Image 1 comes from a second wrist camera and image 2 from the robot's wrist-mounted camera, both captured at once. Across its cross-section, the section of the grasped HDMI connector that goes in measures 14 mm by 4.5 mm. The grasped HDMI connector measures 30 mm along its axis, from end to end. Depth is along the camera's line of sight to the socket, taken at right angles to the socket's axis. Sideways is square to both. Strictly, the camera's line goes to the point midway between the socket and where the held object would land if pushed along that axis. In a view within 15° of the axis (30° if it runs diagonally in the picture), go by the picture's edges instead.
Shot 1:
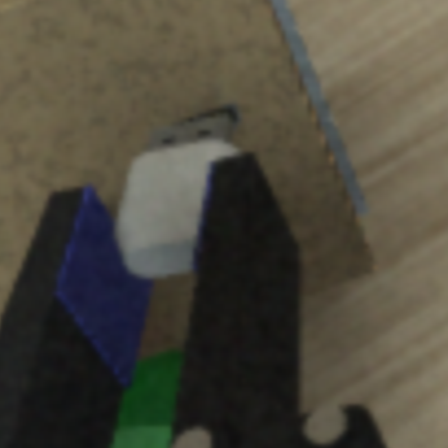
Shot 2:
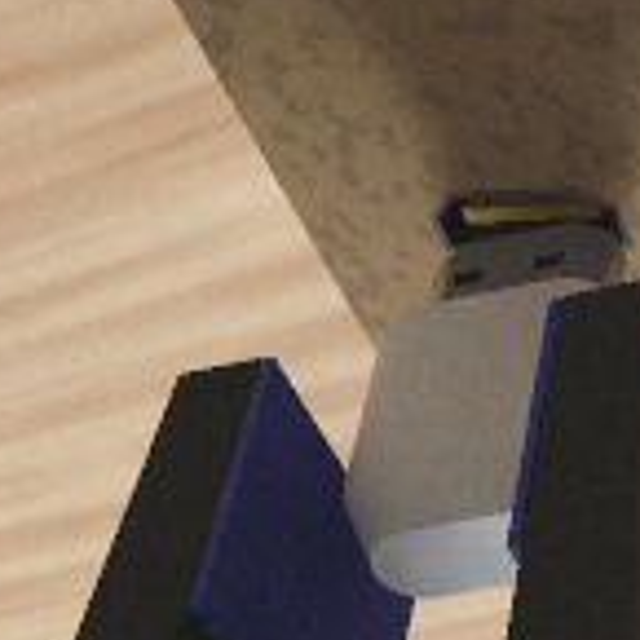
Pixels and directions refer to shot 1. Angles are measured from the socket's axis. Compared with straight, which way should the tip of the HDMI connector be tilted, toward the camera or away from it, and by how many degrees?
Away from the camera, 3°
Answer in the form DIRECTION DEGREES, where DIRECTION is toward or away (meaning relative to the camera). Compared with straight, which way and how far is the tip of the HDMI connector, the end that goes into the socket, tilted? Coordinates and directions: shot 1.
toward 3
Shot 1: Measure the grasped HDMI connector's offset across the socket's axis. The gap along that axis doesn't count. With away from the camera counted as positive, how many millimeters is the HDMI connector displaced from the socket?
-2 mm
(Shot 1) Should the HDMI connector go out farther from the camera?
Yes
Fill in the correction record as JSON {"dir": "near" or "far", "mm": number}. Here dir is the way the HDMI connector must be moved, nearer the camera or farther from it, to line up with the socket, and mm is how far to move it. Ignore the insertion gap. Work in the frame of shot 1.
{"dir": "far", "mm": 2}
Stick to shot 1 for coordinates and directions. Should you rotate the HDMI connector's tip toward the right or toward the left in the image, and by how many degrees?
Toward the left, 14°
